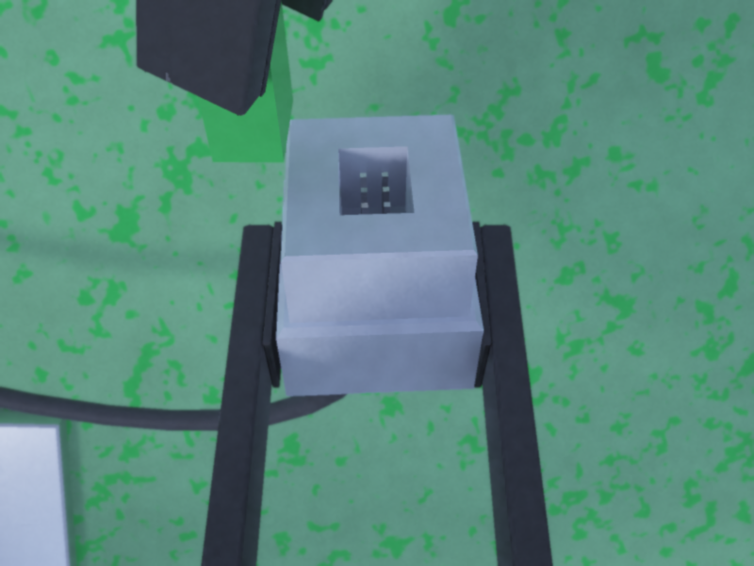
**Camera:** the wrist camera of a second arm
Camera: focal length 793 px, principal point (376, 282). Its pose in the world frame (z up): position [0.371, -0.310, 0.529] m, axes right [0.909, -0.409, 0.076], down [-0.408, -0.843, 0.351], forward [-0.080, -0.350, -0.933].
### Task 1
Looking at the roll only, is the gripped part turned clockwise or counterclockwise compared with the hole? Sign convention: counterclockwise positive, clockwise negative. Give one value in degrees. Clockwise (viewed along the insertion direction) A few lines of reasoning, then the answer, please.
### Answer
Across its tip, its midline runs from (220, 131) to (289, 132)
Matched to the hole, that would run from (220, 133) to (289, 130)
So it's rolled about 4° clockwise
So: -4
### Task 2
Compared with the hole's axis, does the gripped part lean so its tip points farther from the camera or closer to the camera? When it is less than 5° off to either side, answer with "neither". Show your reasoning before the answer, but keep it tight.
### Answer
Tip at (254, 132)
10 mm back along its center line: (241, 53)
If it were straight, that would be at (242, 52)
The difference has a component of 1.0 px closer to the camera
At about 5.69 px/mm, that's 1.0 / 5.69 = 0.2 mm
Its back end leans asin(0.2 / 10) = 1° that way, so its tip points farther from the camera
So: neither
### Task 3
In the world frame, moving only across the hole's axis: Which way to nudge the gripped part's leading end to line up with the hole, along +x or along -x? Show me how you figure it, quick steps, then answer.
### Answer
Move right ≈ 12.8 mm, along [0.93, -0.36, -0.01]
Move farther from the camera ≈ -3.8 mm, along [0.16, 0.45, -0.88]
x: 12.8 × 0.93 + -3.8 × 0.16 = 11.3 mm
So: +x
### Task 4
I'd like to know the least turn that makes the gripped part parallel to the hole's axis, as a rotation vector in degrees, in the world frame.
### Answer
[-1, 1, -1]
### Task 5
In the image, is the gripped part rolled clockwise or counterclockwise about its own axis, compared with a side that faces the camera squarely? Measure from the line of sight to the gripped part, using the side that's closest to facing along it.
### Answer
Clockwise
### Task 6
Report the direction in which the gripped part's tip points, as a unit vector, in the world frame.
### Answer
[-0.31, -0.81, -0.49]
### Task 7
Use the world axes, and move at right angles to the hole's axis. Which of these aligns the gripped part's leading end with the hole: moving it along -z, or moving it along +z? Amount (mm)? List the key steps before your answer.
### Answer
Move right ≈ 12.8 mm, along [0.93, -0.36, -0.01]
Move farther from the camera ≈ -3.8 mm, along [0.16, 0.45, -0.88]
z: 12.8 × -0.01 + -3.8 × -0.88 = 3.2 mm
So: 3.2 mm +z
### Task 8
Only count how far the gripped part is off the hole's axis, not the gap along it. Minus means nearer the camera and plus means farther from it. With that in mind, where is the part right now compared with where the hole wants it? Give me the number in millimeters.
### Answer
+3.8 mm
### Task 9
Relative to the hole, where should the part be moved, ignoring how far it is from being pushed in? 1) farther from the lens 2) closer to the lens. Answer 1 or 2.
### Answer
2
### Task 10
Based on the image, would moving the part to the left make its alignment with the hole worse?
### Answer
Yes
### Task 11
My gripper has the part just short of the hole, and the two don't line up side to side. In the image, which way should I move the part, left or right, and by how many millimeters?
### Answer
Right, 12.8 mm
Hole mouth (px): (374, 179)
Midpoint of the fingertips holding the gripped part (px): (244, 33)
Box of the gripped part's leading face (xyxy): [213, 101, 293, 164]
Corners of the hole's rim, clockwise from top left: (338, 148), (407, 146), (414, 212), (339, 215)
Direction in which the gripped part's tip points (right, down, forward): [0.01, 0.64, 0.77]
